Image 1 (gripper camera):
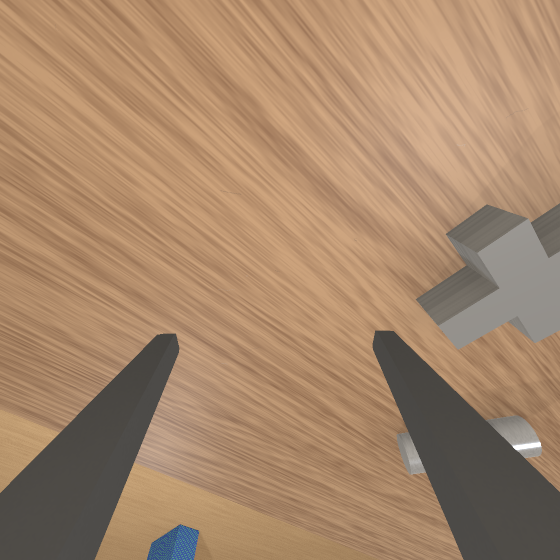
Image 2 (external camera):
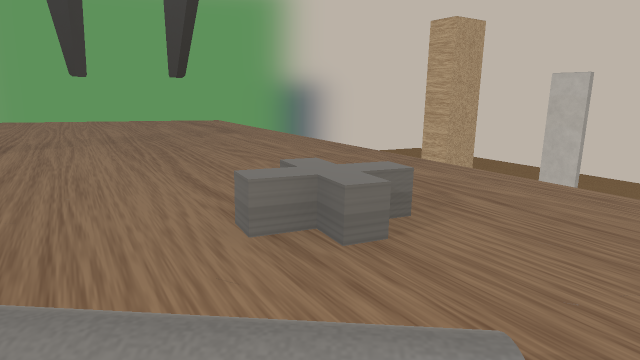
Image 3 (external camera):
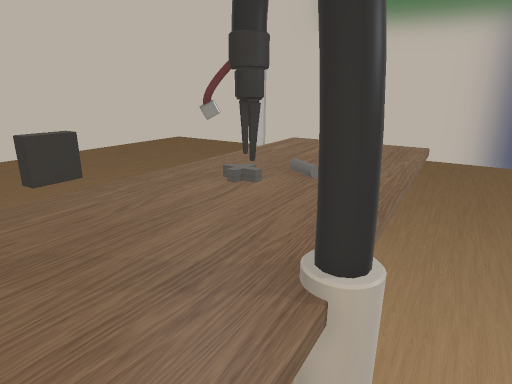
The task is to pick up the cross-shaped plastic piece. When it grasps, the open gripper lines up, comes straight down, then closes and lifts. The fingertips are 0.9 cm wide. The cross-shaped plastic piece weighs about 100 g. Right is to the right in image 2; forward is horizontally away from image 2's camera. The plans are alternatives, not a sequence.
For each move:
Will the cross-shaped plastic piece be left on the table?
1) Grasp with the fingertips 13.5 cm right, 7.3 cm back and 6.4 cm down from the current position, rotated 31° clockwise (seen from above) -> Yes.
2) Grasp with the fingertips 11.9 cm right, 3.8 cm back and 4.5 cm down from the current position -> Yes.
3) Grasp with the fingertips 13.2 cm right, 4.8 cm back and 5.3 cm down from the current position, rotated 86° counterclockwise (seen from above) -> No.
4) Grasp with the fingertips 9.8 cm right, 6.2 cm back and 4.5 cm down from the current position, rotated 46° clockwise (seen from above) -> Yes.
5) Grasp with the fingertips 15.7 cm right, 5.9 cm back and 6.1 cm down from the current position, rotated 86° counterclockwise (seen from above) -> Yes.
